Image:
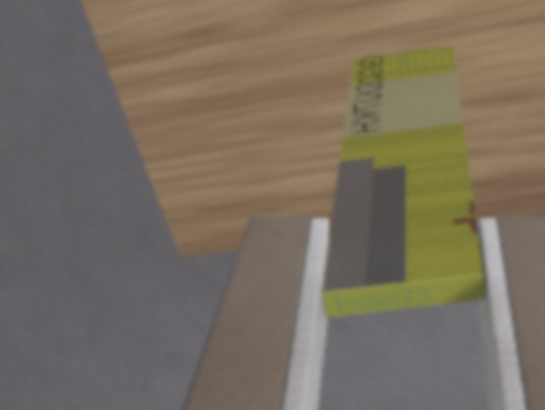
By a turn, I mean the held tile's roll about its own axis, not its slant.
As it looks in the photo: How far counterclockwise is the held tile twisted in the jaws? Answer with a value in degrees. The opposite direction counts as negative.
8
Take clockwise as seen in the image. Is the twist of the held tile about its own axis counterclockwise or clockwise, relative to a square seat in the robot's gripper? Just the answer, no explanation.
Counterclockwise
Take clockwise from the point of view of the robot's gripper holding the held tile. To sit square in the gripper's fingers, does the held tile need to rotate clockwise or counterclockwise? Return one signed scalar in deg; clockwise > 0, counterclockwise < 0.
8
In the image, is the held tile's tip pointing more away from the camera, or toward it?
Away
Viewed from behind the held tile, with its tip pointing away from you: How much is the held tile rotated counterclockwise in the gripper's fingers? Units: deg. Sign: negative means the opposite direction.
8
